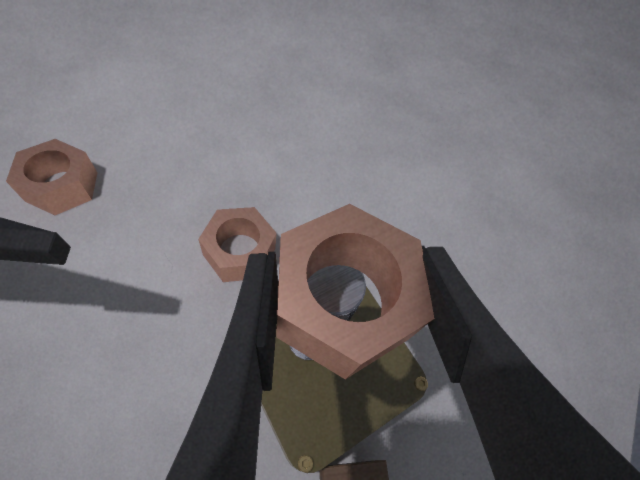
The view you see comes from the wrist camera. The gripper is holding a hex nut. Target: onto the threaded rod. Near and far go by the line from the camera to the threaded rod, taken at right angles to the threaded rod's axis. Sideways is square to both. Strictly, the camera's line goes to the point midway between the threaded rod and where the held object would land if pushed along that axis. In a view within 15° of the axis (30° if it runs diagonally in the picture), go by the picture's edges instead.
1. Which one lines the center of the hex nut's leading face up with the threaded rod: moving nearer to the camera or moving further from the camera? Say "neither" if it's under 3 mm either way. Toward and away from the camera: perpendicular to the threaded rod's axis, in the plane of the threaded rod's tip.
Further
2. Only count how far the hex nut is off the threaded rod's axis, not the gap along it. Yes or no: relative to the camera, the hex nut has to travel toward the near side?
No
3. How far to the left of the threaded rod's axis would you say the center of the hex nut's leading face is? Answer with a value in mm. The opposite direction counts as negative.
-5.0
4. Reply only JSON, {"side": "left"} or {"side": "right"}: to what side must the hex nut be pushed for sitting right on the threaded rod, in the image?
{"side": "left"}
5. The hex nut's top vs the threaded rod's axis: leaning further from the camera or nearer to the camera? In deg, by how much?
Nearer, 1 degree
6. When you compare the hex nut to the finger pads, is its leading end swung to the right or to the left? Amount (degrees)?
Left, 6 degrees
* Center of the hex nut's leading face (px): x=341, y=302
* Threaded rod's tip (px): x=333, y=282
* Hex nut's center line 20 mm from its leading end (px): x=354, y=275
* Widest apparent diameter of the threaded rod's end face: 63 px
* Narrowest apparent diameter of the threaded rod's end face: 56 px
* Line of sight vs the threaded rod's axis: 25 degrees
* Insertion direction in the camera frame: [-0.12, 0.50, 0.86]
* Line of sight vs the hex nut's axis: 22 degrees
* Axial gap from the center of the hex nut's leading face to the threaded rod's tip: 12.3 mm
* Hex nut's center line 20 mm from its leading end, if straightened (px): x=355, y=275
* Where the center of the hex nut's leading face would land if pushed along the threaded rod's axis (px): x=334, y=315
